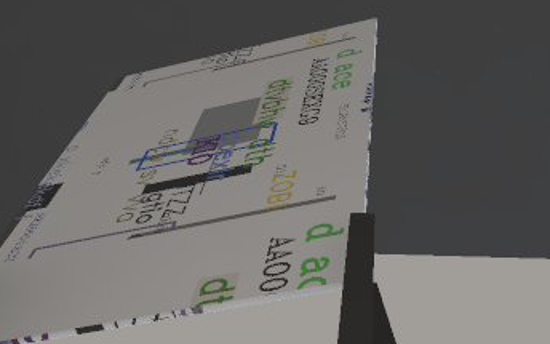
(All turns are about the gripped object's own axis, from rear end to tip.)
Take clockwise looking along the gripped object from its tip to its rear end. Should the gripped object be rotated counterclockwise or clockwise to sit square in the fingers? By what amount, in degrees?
Counterclockwise, 15 deg

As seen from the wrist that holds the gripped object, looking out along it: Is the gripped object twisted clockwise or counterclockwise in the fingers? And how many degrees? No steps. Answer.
Counterclockwise, 15 deg

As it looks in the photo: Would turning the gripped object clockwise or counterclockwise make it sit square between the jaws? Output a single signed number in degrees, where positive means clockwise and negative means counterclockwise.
15
